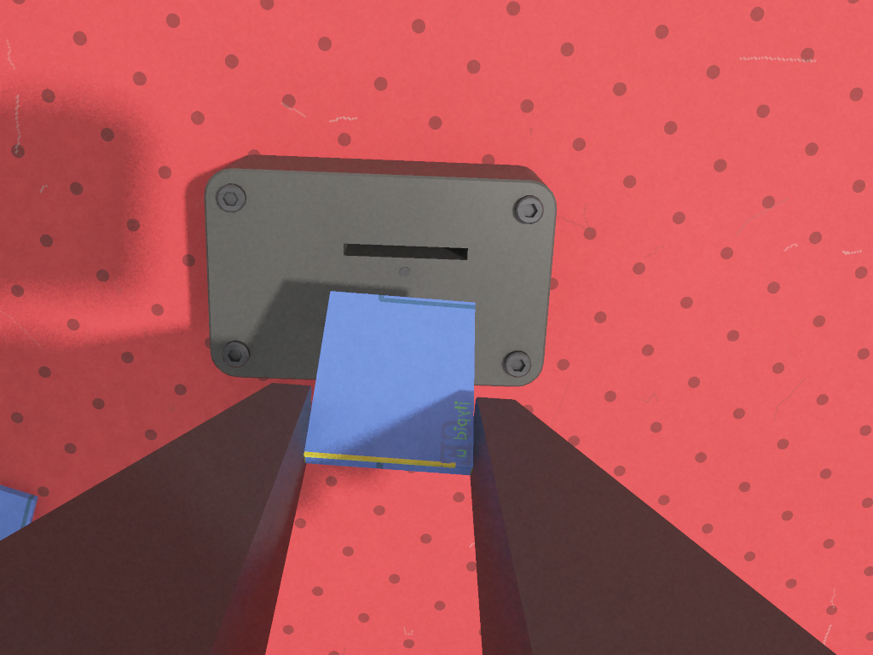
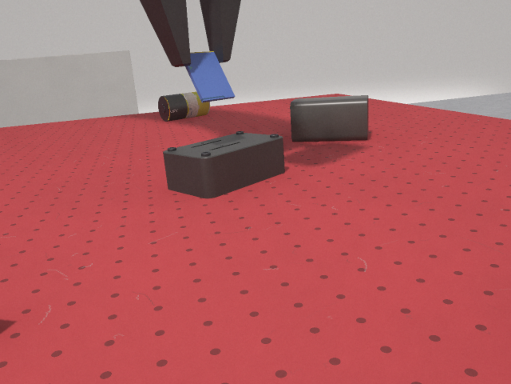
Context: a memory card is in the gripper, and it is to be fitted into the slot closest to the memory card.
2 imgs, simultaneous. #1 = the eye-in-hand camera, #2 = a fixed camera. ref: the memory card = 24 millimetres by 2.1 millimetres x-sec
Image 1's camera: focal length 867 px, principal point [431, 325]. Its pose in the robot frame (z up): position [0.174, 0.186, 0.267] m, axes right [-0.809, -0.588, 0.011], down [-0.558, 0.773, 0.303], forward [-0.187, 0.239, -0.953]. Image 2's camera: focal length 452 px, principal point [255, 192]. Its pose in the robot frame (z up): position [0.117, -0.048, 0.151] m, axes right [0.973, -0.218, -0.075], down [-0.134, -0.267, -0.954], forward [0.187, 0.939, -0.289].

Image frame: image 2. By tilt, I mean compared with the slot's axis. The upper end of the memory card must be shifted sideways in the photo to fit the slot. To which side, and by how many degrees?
Right, 19°

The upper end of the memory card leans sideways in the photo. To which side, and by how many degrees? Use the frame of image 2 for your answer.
Left, 19°

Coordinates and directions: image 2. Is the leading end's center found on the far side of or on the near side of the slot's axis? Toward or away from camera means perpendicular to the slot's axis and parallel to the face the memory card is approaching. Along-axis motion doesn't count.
far side

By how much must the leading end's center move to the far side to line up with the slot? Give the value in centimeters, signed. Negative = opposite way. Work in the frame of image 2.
-0.15

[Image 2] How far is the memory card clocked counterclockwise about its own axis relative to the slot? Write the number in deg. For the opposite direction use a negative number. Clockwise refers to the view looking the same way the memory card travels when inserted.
-2

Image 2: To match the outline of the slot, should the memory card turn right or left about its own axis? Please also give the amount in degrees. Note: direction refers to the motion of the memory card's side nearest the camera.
2° right

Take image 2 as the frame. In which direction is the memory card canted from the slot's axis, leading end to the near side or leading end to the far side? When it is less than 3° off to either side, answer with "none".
near side

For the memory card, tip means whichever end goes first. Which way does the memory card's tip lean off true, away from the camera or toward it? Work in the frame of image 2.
Toward

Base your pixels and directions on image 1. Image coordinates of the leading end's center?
[402, 300]

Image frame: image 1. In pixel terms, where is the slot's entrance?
[405, 251]

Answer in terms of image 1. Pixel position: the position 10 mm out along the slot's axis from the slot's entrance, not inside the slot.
[404, 263]

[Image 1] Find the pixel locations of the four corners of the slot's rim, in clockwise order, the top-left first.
[343, 243], [468, 248], [467, 260], [343, 255]

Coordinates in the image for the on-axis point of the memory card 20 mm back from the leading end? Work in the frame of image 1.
[394, 397]

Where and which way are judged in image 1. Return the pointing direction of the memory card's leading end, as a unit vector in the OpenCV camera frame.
[0.04, -0.76, 0.65]

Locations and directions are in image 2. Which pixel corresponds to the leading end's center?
[219, 99]

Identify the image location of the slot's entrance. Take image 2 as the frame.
[225, 145]

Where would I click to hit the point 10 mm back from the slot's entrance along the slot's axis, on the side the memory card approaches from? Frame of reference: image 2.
[224, 129]

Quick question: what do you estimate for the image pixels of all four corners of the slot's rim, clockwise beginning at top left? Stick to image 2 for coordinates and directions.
[209, 149], [238, 142], [241, 142], [211, 150]

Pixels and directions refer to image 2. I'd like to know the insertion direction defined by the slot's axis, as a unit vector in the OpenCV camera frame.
[0.08, 0.95, 0.29]

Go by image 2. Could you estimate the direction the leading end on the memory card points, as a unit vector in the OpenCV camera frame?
[0.42, 0.90, -0.13]

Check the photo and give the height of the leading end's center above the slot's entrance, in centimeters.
2.75

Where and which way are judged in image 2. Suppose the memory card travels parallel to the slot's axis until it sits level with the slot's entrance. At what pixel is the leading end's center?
[223, 145]

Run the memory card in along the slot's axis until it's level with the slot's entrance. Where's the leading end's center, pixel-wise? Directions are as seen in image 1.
[405, 261]
